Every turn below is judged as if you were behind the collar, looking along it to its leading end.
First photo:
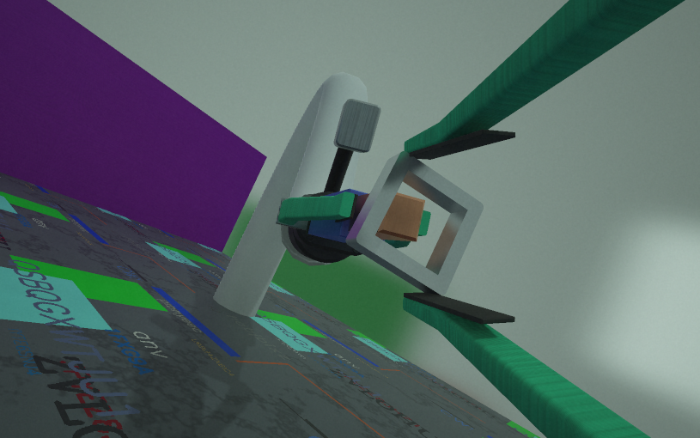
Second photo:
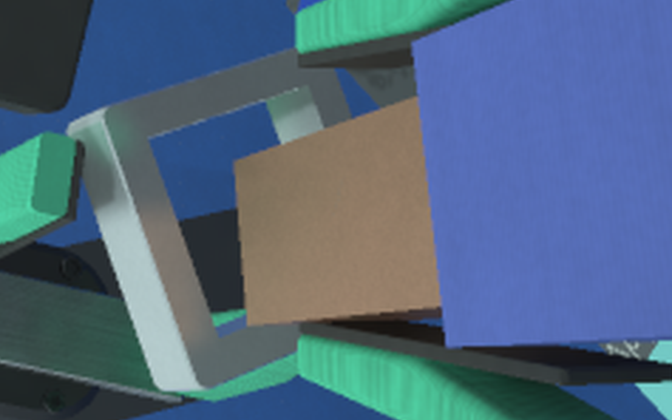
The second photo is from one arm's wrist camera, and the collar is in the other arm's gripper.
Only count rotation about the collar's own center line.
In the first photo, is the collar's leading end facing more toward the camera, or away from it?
Away

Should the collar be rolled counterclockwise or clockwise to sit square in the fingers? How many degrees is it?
Counterclockwise, 30.7°
